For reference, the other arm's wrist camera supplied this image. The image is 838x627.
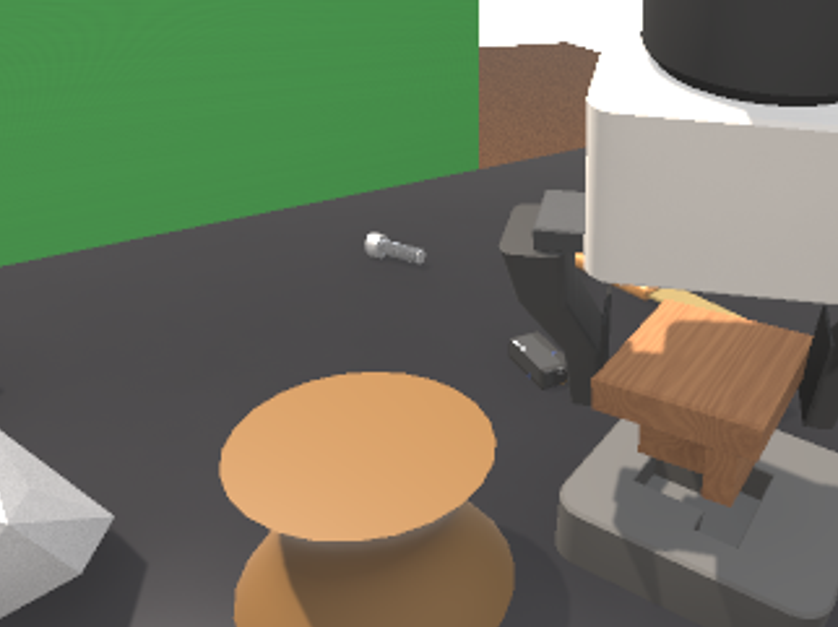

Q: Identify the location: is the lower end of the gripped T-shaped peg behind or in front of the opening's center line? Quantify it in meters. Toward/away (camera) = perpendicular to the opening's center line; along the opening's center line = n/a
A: In front, 0.0033 m

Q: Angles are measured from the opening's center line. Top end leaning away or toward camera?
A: toward

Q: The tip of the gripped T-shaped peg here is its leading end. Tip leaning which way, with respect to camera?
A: Away from the camera.

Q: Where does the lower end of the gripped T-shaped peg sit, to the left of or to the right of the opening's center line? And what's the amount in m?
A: Left, 0.0030 m

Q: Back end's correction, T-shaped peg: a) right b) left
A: a

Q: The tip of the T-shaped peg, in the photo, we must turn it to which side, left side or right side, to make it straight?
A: left

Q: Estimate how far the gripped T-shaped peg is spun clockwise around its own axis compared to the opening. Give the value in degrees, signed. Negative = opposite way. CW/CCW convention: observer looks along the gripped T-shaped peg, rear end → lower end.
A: 1
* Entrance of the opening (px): (700, 484)
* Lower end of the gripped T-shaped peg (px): (698, 457)
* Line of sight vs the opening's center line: 49°
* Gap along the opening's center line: 0.0139 m
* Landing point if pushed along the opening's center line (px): (689, 489)
